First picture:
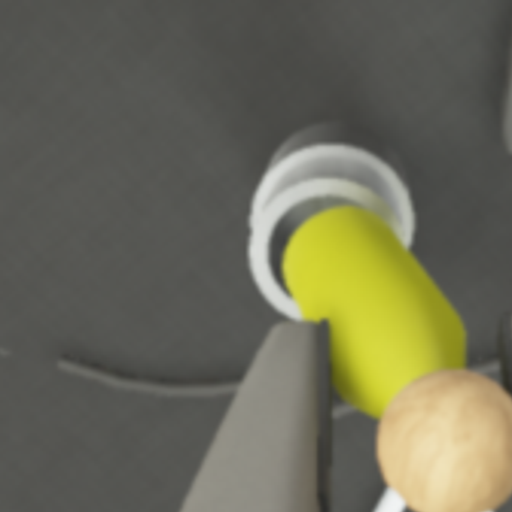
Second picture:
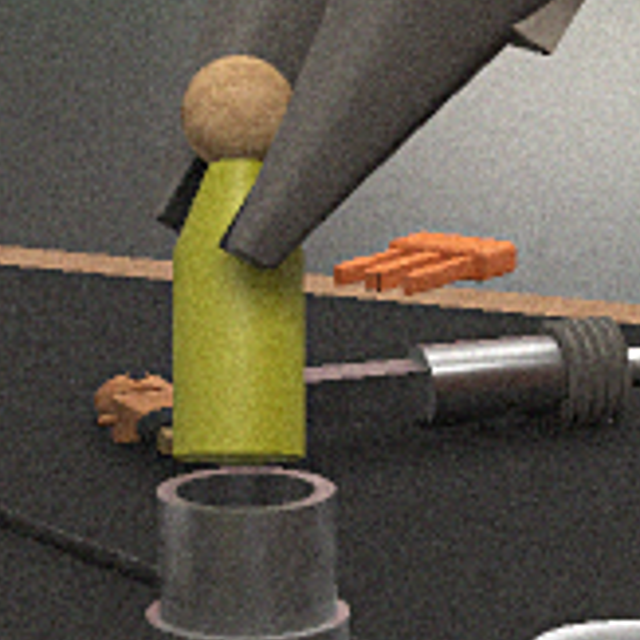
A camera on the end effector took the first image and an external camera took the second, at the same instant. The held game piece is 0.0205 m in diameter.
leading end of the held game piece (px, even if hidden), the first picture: [341, 260]
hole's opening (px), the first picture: [328, 254]
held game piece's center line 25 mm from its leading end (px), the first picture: [383, 329]
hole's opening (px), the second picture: [245, 489]
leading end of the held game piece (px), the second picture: [237, 459]
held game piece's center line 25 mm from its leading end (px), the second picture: [238, 298]
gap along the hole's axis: 4.3 mm
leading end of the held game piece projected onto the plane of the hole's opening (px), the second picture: [238, 486]
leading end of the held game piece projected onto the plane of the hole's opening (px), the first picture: [342, 252]
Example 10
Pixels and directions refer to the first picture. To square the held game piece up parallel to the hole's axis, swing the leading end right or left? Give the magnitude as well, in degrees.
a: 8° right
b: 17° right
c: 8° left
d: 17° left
b
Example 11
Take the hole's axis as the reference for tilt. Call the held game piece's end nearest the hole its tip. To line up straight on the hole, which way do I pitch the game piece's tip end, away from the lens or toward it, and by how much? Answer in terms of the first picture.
Away from the lens, 6°
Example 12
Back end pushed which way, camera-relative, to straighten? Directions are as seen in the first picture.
Toward the camera.
